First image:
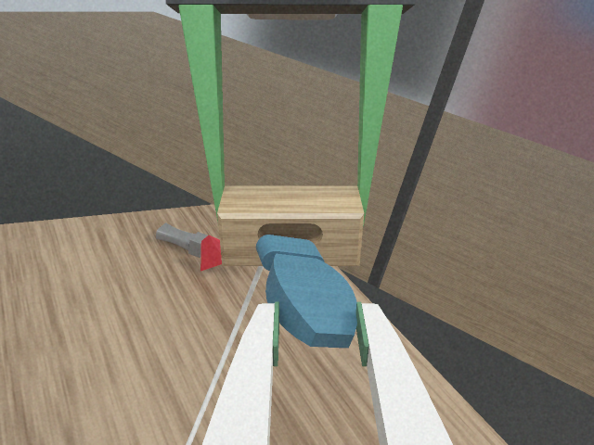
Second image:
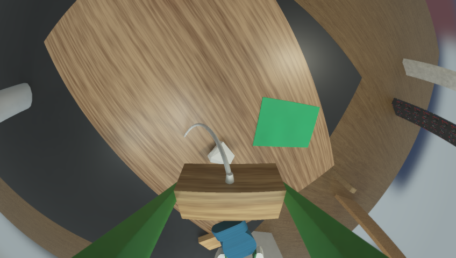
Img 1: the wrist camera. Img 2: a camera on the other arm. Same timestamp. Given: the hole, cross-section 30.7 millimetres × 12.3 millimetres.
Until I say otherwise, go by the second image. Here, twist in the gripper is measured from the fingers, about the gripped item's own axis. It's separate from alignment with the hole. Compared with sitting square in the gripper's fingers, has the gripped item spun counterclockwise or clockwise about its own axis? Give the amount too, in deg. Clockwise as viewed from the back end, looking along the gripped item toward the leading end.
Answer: 18° clockwise
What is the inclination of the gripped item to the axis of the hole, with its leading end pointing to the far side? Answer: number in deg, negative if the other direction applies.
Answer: 1
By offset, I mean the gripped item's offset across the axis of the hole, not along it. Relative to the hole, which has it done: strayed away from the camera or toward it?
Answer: toward
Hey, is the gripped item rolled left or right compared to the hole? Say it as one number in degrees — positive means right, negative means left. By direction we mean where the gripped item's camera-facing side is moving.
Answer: 18
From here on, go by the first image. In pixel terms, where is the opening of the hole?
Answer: (290, 234)
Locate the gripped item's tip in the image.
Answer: (285, 246)
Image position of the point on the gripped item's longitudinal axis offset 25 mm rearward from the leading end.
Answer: (301, 278)
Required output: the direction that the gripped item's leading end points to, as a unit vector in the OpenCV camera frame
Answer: [-0.27, -0.48, 0.83]
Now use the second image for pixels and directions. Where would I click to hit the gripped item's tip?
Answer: (227, 223)
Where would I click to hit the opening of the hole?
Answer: (229, 211)
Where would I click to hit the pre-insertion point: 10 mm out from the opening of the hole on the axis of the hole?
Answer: (229, 218)
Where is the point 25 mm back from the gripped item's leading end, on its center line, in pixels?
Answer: (235, 238)
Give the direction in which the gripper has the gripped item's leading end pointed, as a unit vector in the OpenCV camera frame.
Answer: [-0.28, -0.88, -0.38]
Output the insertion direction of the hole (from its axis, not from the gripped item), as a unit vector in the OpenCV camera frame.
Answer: [-0.01, -0.91, -0.41]
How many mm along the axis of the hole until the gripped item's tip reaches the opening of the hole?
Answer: 13.6 mm
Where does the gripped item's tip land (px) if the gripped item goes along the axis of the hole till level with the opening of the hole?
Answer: (227, 213)
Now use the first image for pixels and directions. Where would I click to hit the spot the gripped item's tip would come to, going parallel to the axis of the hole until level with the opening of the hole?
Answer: (286, 230)
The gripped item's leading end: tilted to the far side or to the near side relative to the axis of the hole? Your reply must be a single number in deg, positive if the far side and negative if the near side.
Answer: 1
